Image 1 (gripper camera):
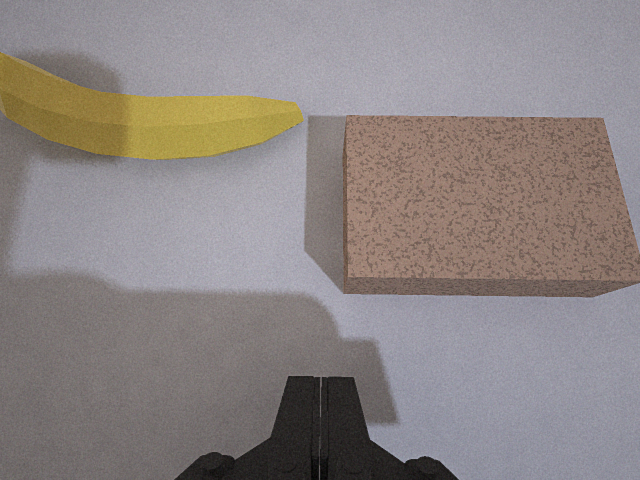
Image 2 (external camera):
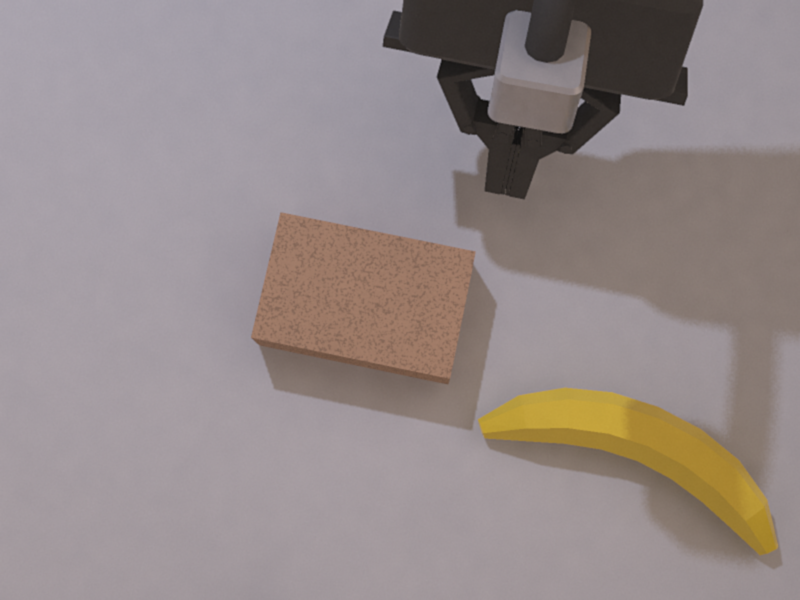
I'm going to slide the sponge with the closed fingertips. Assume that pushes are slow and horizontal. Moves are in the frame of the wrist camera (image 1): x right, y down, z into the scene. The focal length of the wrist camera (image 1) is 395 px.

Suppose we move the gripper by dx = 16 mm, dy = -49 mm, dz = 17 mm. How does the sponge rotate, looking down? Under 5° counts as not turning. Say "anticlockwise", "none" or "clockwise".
clockwise
